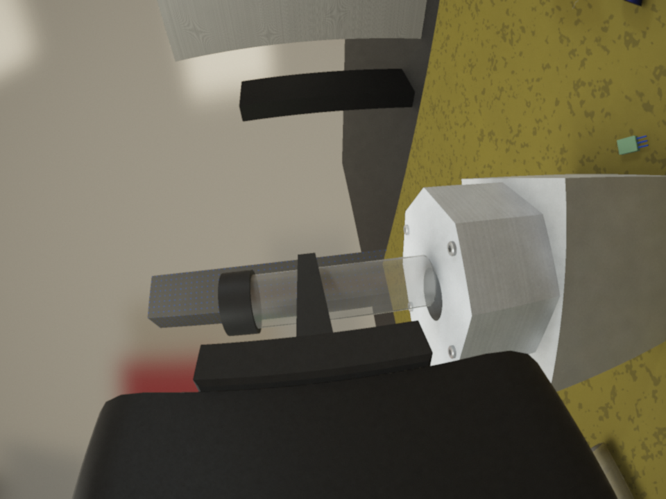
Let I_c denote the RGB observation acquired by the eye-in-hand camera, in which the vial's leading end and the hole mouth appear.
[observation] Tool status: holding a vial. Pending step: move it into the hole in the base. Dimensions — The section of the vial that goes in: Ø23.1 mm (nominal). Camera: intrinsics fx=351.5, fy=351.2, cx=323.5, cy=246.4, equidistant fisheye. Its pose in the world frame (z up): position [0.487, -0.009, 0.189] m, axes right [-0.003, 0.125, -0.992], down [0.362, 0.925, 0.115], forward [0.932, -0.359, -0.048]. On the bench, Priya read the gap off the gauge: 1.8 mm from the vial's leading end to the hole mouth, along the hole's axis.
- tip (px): (428, 280)
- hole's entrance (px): (432, 294)
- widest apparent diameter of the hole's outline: 54 px
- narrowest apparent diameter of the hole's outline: 18 px
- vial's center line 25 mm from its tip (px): (373, 287)
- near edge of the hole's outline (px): (441, 293)
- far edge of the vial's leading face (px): (421, 281)
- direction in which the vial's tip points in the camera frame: [0.99, -0.12, 0.05]
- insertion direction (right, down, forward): [0.99, -0.12, 0.05]
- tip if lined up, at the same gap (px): (428, 294)
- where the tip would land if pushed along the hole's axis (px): (431, 279)
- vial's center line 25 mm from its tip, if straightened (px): (373, 287)

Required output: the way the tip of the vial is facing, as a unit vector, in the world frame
[0.00, 0.00, -1.00]

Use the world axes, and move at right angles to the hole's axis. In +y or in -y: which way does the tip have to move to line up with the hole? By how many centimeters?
0.6 cm +y

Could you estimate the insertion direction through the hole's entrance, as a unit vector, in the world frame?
[0.00, 0.00, -1.00]

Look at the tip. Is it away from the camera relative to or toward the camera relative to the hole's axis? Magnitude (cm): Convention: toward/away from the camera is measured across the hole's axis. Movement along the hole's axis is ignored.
0.2 cm toward

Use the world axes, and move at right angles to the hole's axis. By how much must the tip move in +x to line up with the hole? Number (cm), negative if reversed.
0.3
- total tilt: 0.0°
